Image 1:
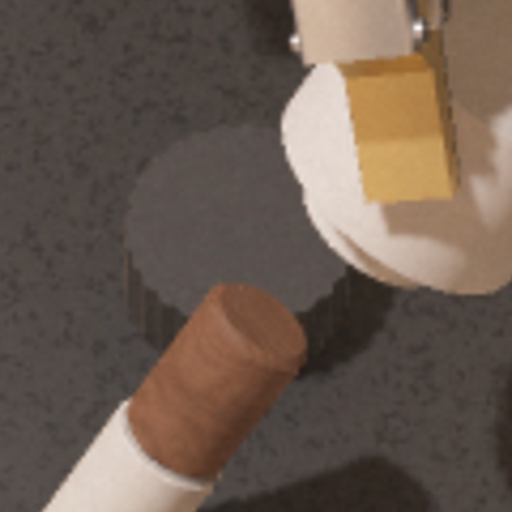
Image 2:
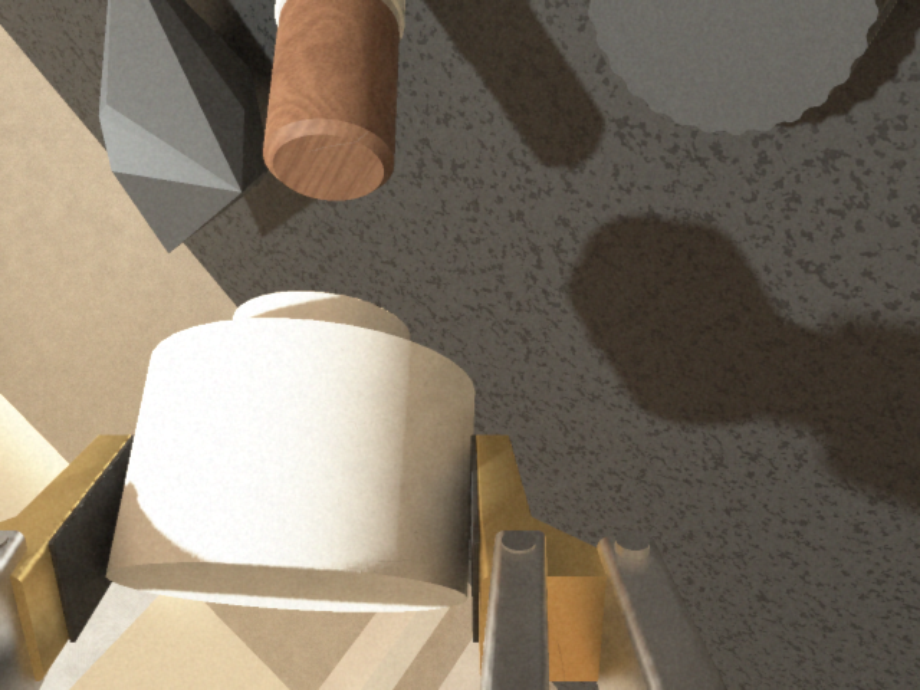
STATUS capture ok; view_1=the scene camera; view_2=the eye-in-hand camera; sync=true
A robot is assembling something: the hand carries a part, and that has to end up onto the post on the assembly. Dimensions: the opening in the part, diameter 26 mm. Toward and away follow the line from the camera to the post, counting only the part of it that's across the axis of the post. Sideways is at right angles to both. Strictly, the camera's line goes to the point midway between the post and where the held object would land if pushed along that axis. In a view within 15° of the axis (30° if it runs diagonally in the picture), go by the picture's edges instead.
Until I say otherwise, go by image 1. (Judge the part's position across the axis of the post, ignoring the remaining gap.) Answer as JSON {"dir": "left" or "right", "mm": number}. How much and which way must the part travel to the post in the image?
{"dir": "left", "mm": 6.6}

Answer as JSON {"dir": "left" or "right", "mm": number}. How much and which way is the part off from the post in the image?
{"dir": "right", "mm": 6.6}

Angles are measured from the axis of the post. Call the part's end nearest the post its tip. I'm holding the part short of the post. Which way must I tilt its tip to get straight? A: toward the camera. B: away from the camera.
A

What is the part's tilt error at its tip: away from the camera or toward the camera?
The tip is off by 2° away from the camera.
